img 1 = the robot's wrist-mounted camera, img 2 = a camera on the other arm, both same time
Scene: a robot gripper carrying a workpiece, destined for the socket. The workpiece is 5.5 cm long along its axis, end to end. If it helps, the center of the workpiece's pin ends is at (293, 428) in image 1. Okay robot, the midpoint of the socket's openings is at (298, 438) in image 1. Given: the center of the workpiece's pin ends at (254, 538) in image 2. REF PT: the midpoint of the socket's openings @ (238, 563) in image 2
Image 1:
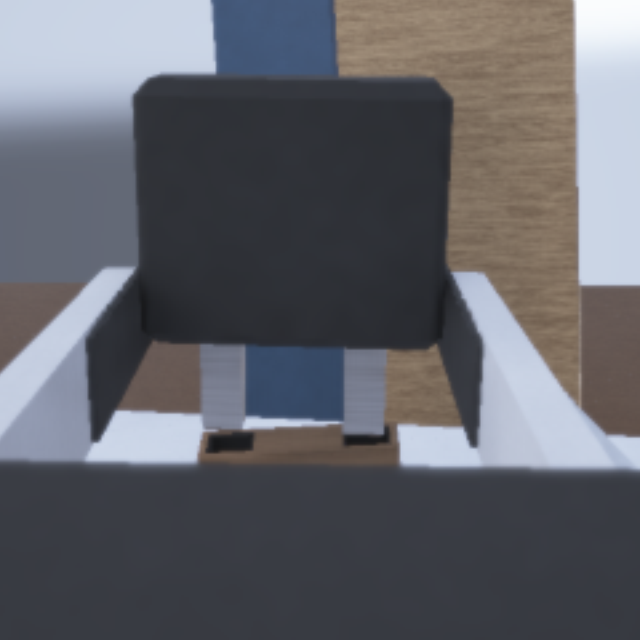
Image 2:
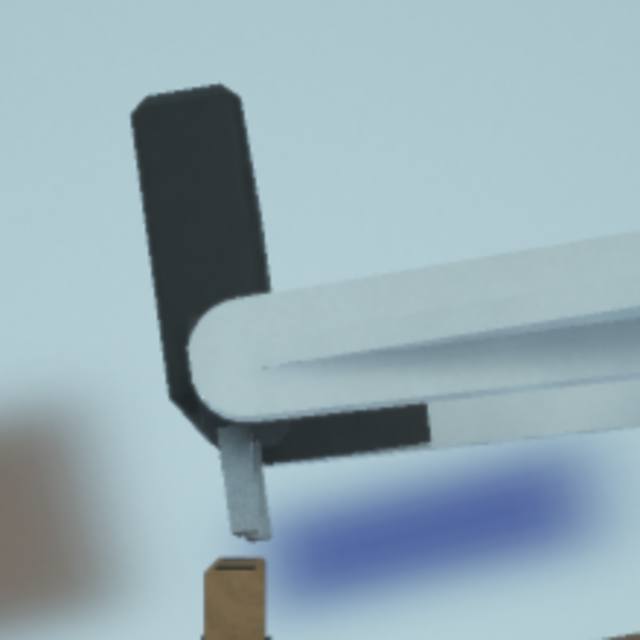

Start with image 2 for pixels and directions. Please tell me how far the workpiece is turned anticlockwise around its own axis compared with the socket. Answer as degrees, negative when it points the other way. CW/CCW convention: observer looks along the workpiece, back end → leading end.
-2.8

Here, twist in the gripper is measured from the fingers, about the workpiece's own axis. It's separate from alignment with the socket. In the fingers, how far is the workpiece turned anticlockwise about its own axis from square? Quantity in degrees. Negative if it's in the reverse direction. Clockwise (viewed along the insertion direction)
-2.8

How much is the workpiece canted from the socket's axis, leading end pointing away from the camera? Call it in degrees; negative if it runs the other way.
-4.4

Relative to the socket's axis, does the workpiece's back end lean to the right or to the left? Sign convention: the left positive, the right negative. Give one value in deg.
8.1

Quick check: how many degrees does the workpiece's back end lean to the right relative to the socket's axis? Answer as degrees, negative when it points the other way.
-8.1
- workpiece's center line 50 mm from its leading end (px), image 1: (294, 109)
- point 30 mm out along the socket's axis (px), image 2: (239, 351)
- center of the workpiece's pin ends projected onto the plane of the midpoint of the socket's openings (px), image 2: (253, 563)
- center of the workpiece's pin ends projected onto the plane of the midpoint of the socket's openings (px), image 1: (295, 447)
